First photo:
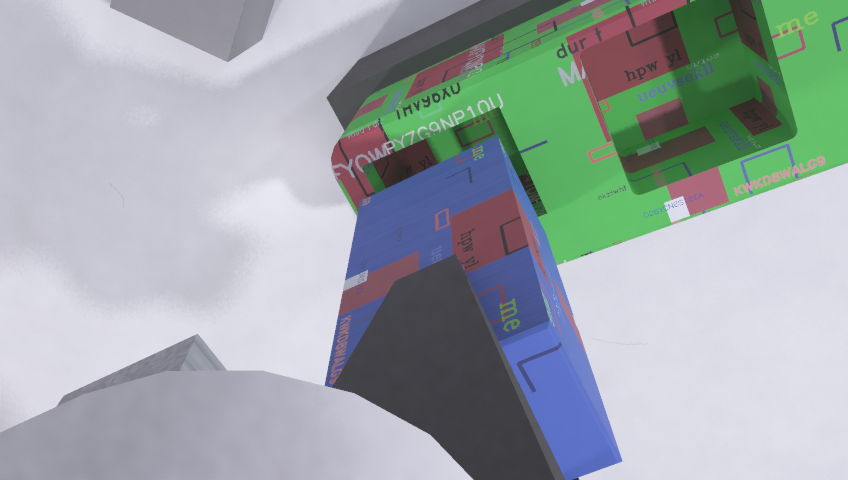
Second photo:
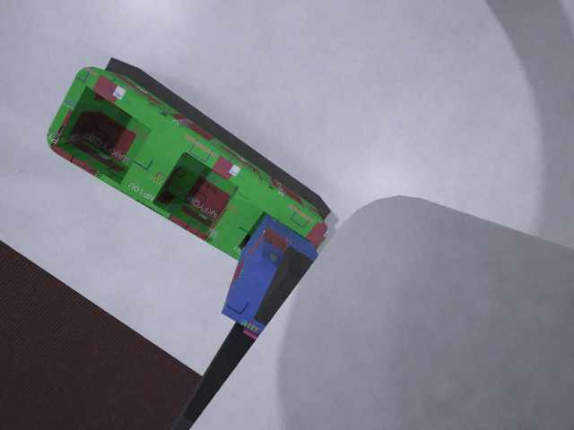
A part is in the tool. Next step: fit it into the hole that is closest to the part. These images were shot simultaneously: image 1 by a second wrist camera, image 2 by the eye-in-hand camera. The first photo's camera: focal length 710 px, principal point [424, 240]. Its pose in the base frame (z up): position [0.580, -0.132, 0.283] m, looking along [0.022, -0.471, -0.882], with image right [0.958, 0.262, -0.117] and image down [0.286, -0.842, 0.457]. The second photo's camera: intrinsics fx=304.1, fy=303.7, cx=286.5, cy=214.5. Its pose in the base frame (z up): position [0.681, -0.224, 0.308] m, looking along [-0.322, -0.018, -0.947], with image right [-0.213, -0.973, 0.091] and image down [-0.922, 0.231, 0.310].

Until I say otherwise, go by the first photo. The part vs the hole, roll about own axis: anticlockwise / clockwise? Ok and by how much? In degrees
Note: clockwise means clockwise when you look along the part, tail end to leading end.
1° anticlockwise
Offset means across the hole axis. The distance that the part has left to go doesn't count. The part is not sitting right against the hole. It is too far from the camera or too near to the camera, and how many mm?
Too far from the camera, by 3 mm.
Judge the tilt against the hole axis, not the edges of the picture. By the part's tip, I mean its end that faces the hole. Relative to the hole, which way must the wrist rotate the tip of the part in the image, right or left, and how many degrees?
Right, 7 degrees
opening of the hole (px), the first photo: [454, 190]
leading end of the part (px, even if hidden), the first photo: [454, 216]
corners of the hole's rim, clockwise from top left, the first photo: [360, 166], [499, 106], [547, 213], [414, 263]
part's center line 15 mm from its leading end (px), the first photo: [456, 242]
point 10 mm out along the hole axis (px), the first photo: [451, 204]
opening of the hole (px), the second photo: [274, 244]
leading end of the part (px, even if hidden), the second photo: [278, 247]
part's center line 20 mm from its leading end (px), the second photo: [278, 257]
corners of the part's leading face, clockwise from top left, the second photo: [267, 215], [312, 245], [288, 278], [243, 249]
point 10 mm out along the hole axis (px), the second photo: [275, 249]
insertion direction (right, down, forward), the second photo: [-0.09, -0.31, 0.95]
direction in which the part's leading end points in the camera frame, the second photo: [-0.04, -0.21, 0.98]
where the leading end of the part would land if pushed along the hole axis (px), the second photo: [277, 241]
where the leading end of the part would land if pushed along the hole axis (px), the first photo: [457, 200]
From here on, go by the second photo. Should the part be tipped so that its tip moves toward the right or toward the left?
Its tip should move toward the left.
